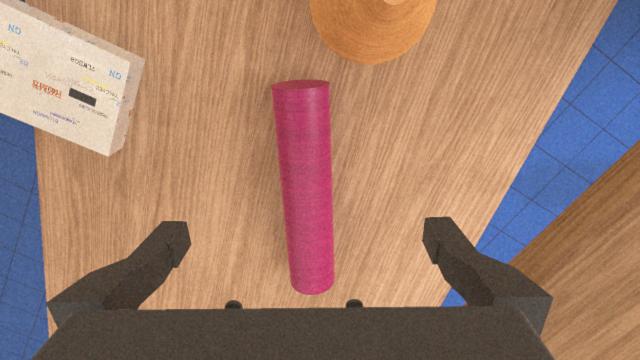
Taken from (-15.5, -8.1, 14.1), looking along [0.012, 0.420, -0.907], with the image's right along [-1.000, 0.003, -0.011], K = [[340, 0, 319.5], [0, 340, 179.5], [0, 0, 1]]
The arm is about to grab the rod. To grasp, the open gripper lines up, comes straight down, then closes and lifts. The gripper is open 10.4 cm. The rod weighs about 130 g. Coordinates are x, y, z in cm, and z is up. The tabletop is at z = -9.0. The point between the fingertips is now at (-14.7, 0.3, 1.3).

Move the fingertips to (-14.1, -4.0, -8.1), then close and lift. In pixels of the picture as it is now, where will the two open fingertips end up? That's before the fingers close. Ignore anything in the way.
(221, 95) and (383, 91)

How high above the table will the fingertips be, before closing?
0.9 cm

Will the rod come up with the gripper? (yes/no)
yes
